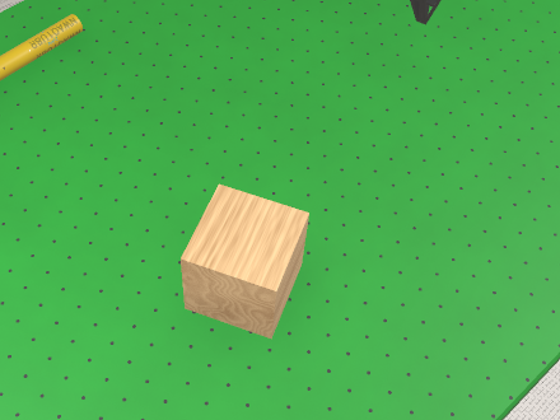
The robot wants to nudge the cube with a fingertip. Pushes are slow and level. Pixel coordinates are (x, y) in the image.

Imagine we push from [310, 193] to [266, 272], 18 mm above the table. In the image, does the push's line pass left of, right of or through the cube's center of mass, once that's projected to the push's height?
Right of it

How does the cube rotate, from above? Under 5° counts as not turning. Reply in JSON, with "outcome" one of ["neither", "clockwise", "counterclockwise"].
{"outcome": "clockwise"}
